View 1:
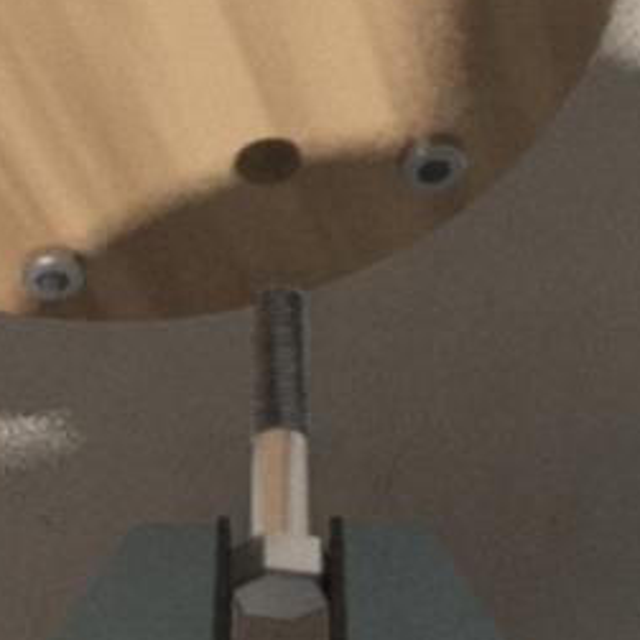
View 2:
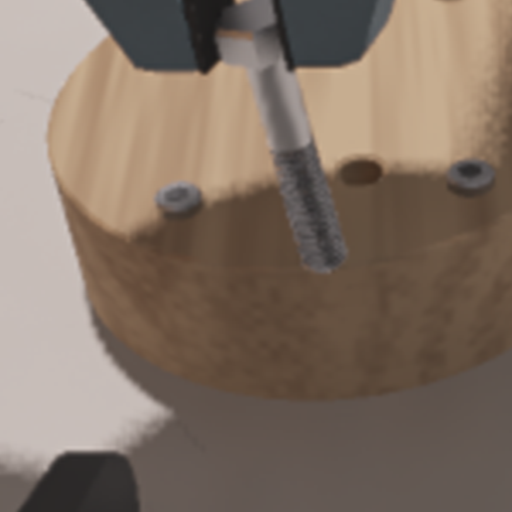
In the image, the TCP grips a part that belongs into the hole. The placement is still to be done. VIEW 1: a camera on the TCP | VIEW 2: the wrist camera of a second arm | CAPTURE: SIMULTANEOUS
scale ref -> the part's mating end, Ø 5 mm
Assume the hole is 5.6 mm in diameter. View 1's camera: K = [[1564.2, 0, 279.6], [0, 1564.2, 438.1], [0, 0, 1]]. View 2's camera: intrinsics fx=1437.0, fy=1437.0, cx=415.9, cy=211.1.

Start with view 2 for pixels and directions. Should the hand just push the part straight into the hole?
Not yet. Swing the part's tail end 6.4° right and 2.6° toward the camera, pivoting on its tip. Shift the part 5.2 mm right and 16.3 mm away from the camera. Then slide it straight in.
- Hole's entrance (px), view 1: (269, 166)
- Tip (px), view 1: (280, 299)
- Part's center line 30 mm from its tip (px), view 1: (280, 589)
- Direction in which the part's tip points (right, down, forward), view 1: [0.00, -0.83, 0.56]
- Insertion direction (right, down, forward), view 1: [-0.12, -0.83, 0.55]
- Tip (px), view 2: (325, 259)
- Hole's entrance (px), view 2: (360, 169)
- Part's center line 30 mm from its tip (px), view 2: (256, 20)
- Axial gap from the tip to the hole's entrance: 0.4 mm
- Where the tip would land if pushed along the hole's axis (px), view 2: (325, 262)
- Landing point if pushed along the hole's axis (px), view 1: (279, 295)
